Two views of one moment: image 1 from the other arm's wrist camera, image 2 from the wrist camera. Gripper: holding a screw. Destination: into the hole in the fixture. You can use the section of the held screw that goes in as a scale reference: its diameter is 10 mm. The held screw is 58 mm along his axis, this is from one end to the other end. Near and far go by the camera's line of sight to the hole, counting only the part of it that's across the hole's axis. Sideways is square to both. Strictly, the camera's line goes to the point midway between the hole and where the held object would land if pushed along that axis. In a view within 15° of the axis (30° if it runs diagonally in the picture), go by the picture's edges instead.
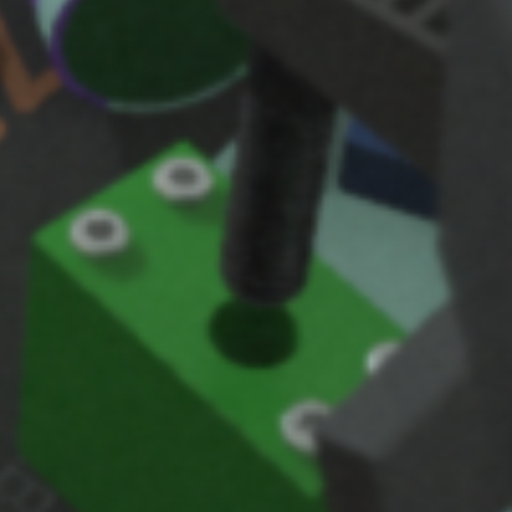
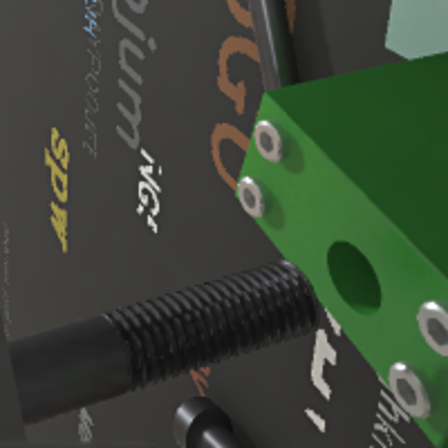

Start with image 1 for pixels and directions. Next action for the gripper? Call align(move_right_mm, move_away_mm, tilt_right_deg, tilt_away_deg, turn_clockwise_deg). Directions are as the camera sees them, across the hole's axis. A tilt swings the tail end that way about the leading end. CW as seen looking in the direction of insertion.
align(0.0, 0.1, 0, 0, 0)
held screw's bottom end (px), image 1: [263, 273]
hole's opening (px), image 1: [254, 331]
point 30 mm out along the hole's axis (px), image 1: [283, 148]
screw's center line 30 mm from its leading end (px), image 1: [293, 80]
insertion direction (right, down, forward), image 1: [-0.05, 0.74, 0.67]
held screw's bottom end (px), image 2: [297, 295]
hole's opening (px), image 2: [353, 277]
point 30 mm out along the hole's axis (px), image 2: [176, 332]
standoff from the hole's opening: 10.0 mm
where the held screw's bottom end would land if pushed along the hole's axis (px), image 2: [353, 277]
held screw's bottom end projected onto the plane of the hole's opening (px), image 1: [253, 332]
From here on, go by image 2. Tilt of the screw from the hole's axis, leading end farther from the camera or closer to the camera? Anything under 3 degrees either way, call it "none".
none
